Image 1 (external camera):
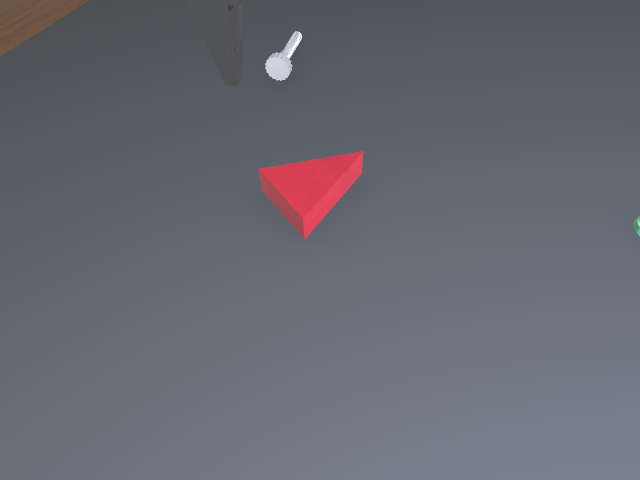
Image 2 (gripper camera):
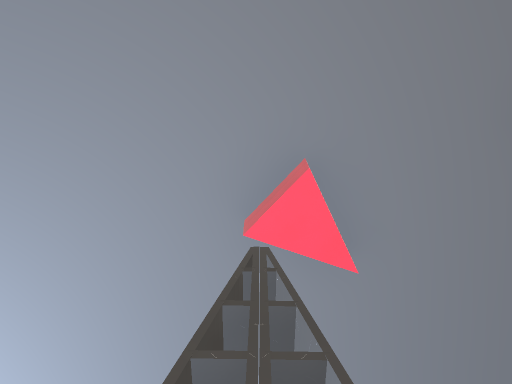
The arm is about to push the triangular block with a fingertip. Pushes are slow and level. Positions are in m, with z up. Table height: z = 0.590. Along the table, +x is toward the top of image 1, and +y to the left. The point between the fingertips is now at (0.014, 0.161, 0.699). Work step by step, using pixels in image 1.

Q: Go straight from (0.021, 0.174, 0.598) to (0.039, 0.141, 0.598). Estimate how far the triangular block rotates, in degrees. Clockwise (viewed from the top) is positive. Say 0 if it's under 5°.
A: Center of mass: (309, 189)
Path: (240, 205) to (288, 186)
Looking along the push, its line passes 0.013 m left of the center of mass.
Pushing on the left turns it clockwise.
Answer: 24
